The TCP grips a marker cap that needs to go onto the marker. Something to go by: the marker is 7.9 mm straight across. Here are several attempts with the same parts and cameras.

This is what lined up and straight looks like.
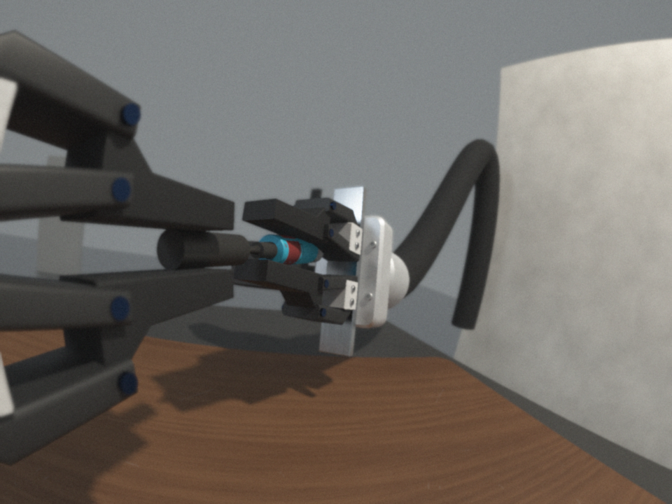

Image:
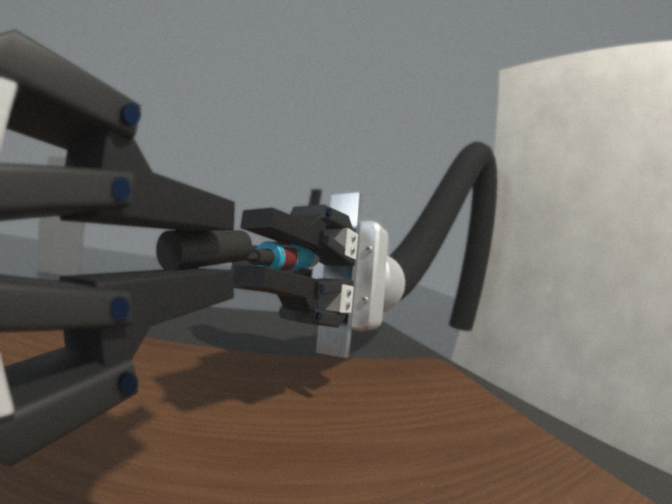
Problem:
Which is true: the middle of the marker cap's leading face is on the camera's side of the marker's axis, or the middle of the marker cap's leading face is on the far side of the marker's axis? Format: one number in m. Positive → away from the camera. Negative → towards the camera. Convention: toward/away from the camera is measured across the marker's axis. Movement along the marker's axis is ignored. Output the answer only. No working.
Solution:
-0.0047

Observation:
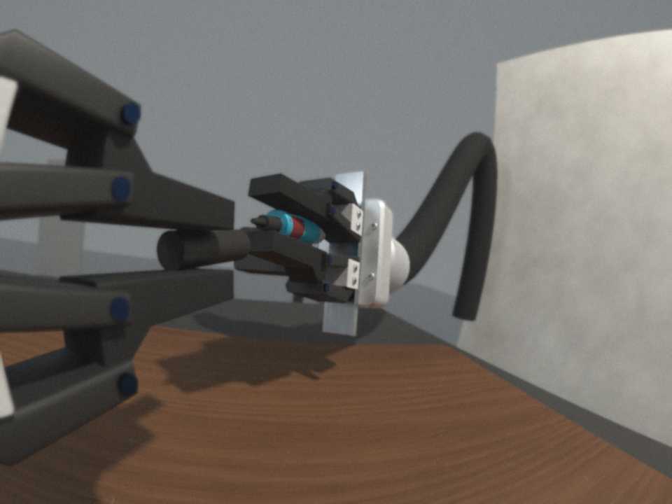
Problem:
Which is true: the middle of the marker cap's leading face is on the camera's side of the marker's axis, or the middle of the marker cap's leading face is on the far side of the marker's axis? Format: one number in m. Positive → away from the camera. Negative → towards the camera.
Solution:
-0.0014

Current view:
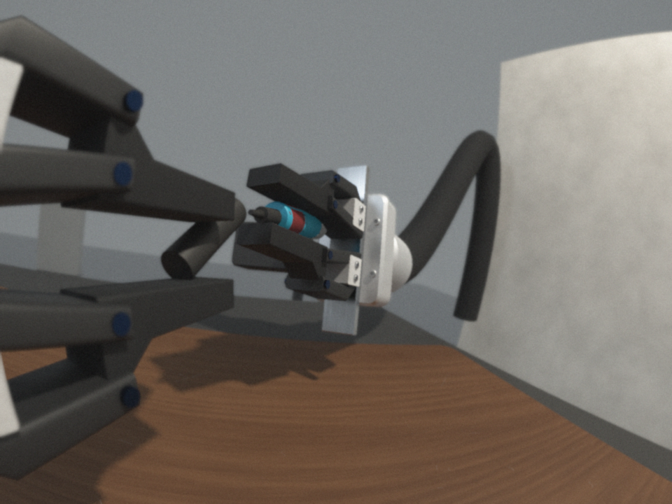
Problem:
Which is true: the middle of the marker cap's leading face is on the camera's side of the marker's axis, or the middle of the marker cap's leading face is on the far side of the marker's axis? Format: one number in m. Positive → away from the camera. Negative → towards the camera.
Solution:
0.0024

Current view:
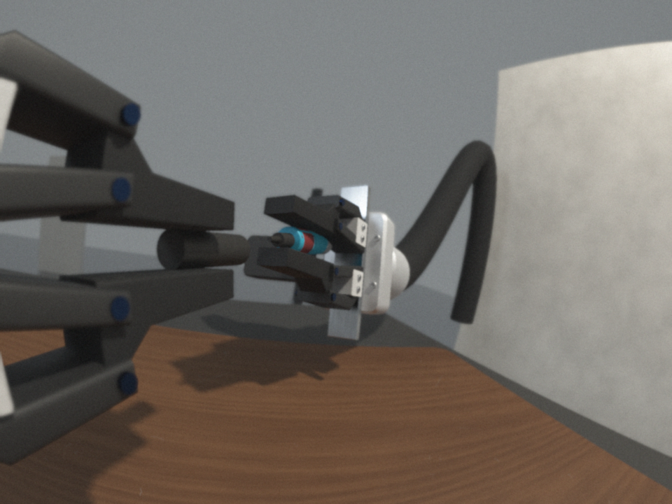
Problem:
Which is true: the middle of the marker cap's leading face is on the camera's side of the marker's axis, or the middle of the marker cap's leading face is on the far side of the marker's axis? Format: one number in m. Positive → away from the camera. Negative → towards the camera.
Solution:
-0.0005

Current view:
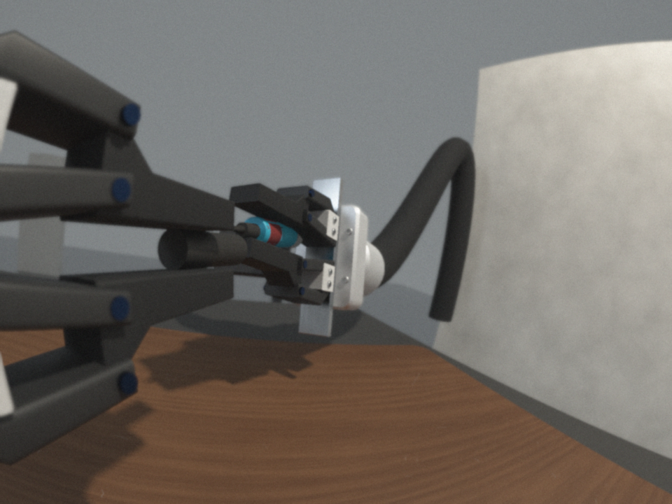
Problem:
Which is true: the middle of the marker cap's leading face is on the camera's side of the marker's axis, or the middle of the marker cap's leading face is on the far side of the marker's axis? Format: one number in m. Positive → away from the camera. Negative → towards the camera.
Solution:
-0.0105
